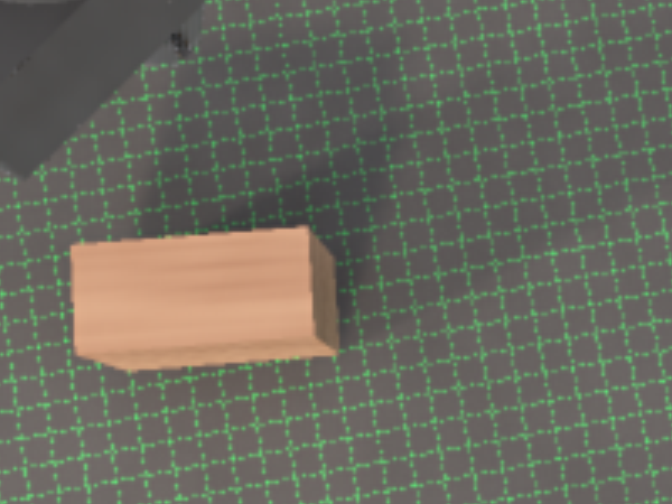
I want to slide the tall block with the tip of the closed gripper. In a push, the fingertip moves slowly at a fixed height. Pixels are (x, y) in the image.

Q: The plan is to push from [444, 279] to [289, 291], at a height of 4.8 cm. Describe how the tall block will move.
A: It slides along with almost no turn.
